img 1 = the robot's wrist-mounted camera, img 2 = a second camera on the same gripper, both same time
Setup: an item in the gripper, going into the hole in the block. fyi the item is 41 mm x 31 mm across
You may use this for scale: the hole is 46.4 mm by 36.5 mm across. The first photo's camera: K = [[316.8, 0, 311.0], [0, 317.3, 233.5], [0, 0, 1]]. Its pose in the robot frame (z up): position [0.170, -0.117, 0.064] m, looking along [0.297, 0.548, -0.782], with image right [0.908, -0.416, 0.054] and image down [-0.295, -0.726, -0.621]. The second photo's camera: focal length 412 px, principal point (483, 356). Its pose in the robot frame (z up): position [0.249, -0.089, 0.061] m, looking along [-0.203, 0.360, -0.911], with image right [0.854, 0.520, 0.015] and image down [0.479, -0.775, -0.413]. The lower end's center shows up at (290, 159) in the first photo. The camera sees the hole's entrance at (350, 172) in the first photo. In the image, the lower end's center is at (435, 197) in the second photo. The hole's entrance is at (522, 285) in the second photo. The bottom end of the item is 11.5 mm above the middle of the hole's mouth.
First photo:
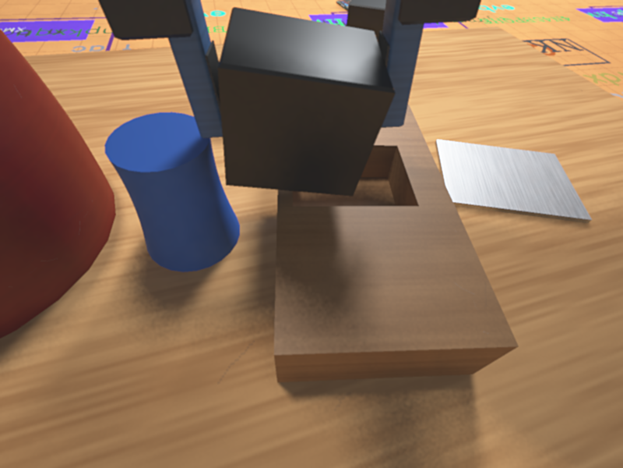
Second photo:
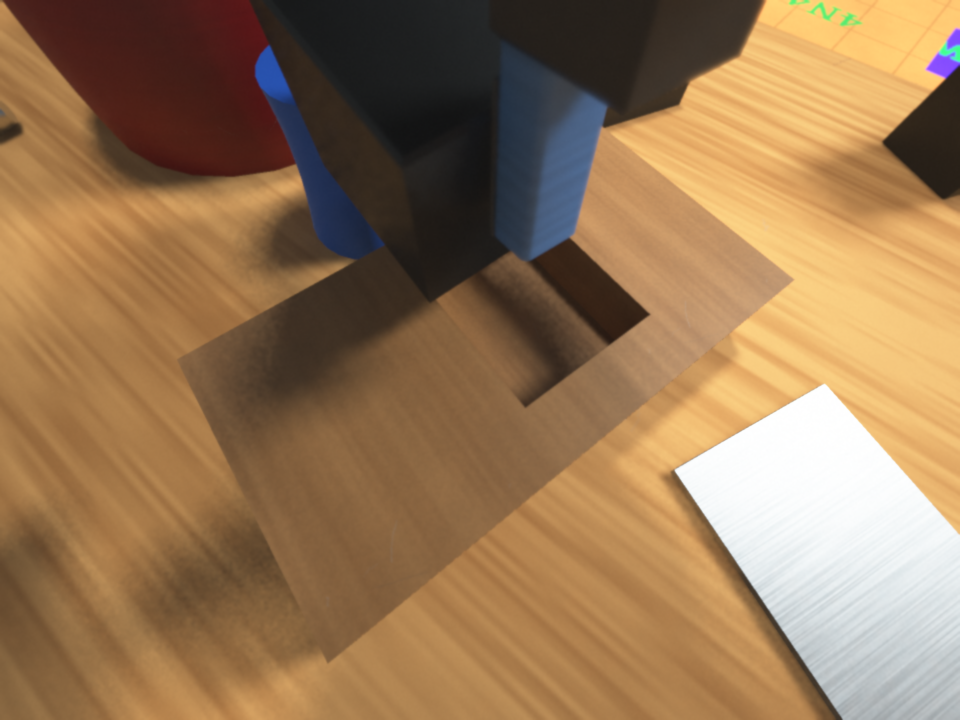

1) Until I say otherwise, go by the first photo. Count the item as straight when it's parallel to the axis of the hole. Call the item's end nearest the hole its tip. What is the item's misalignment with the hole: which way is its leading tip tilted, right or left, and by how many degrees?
Left, 7.0 degrees

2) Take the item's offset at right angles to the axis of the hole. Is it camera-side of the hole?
Yes.

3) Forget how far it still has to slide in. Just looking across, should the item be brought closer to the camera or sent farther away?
farther away

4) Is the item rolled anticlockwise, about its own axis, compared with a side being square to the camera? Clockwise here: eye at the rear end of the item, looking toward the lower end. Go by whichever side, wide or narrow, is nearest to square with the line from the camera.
yes

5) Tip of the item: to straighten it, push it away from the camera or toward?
Toward

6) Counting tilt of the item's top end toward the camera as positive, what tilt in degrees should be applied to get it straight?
-2.5°
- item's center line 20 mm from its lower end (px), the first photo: (298, 109)
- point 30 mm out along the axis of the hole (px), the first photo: (364, 101)
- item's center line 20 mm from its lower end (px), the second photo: (426, 121)
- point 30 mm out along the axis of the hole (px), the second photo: (541, 181)
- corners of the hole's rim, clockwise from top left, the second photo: (401, 257), (520, 190), (650, 314), (525, 408)
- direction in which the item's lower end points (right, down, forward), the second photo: [-0.04, 0.29, 0.96]
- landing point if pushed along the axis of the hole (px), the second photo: (439, 233)
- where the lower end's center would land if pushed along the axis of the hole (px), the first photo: (290, 184)
